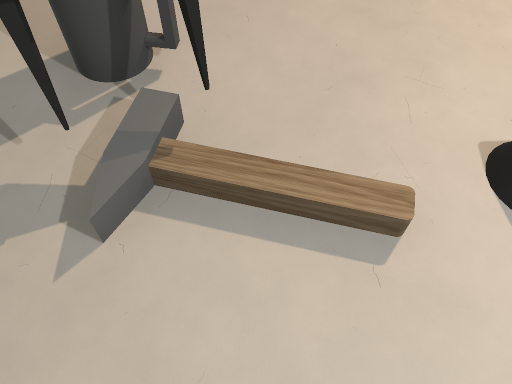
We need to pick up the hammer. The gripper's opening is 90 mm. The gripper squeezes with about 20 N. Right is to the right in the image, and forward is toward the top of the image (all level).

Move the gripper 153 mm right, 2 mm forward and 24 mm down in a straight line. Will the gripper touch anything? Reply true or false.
false
